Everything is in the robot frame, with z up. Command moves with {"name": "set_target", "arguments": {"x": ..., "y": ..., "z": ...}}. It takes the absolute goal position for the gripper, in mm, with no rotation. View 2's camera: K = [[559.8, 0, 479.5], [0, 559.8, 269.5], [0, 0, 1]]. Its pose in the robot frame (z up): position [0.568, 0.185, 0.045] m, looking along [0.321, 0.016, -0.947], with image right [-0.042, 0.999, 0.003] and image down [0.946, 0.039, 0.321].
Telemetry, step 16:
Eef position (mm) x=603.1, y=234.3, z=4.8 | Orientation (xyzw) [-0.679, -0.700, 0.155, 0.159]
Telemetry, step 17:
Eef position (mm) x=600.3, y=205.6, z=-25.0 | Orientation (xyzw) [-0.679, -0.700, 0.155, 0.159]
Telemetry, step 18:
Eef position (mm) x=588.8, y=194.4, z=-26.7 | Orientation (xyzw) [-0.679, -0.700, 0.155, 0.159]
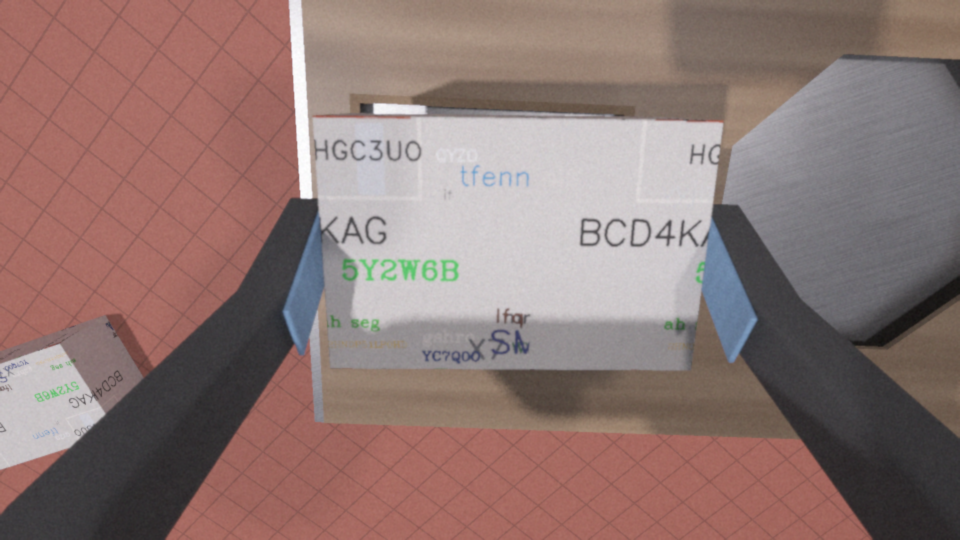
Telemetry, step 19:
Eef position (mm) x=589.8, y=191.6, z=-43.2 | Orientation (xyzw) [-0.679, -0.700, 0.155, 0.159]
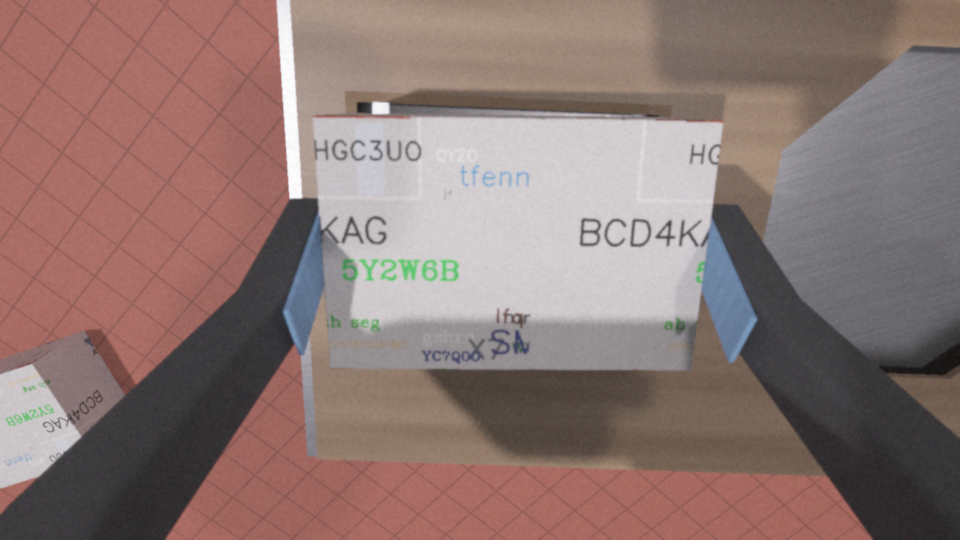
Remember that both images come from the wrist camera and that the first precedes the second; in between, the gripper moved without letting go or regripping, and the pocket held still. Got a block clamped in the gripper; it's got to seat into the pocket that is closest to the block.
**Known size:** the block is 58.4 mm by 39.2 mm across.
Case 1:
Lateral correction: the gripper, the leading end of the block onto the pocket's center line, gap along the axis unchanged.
{"name": "set_target", "arguments": {"x": 589.7, "y": 191.4, "z": -43.2}}
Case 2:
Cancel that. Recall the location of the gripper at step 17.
x=600.3, y=205.6, z=-25.0
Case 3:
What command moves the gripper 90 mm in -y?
{"name": "set_target", "arguments": {"x": 589.8, "y": 101.6, "z": -43.2}}
